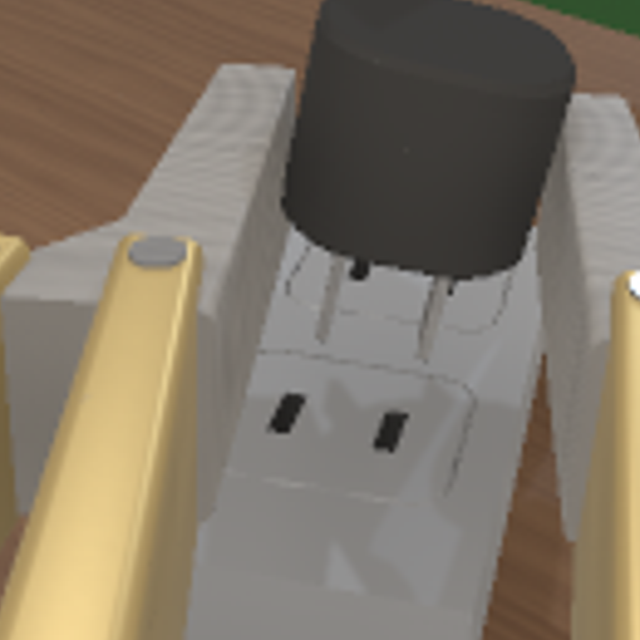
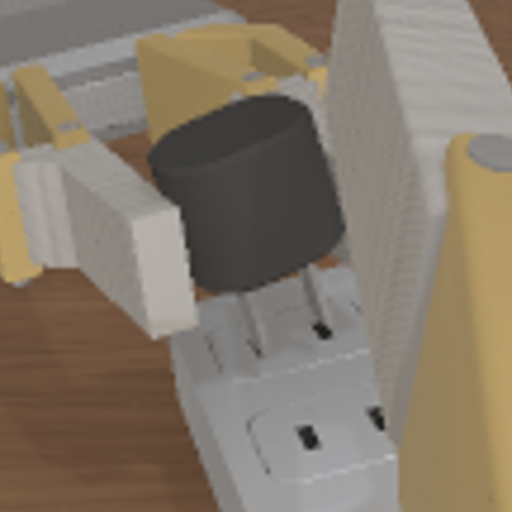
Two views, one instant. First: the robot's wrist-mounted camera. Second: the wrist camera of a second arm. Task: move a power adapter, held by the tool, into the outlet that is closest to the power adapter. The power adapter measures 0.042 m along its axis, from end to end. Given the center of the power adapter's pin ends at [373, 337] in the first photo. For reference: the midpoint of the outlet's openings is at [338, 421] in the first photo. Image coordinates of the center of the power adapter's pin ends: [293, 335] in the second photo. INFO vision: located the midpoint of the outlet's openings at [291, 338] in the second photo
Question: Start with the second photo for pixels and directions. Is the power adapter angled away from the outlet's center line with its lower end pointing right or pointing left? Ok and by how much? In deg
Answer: Right, 8.2°
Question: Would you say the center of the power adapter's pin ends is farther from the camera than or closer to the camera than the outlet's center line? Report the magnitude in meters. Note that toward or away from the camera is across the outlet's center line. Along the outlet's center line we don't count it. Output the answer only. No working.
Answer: Closer, 0.0103 m
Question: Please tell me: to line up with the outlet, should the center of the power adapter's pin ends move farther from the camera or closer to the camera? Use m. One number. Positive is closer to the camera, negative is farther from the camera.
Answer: -0.0103
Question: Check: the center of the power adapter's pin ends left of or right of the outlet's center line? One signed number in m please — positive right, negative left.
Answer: 0.0006
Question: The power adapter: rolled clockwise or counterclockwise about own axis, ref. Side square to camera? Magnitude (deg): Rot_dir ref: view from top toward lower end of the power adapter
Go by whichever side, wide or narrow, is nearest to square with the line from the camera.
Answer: Hard to tell from this view: probably between 6.0° clockwise and 23.0° counterclockwise. I'd look again from closer, or from another side.
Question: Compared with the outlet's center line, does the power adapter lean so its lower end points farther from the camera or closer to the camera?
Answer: Farther
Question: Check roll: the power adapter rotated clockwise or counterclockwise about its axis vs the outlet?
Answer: Counterclockwise
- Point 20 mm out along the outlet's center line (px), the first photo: [346, 278]
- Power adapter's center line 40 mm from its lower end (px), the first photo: [447, 48]
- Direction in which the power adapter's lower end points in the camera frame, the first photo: [-0.26, 0.87, 0.41]
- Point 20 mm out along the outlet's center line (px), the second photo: [276, 241]
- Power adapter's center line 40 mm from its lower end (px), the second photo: [231, 140]
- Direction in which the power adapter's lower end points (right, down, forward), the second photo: [0.28, 0.92, 0.26]
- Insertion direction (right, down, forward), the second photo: [0.15, 0.96, 0.22]
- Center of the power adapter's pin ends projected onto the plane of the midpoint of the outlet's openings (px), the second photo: [298, 363]
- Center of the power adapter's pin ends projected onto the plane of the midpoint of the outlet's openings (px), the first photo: [370, 374]
